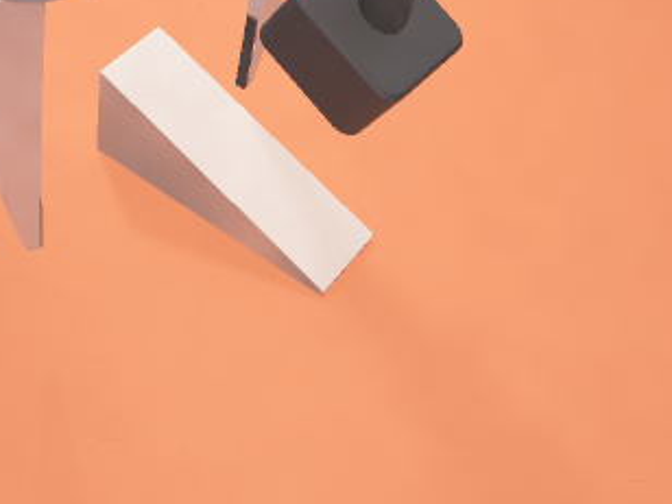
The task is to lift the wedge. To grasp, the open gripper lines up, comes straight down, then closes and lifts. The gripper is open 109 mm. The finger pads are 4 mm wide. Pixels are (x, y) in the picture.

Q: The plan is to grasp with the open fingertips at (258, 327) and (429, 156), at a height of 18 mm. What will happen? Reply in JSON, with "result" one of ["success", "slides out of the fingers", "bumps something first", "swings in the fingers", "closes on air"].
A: {"result": "closes on air"}
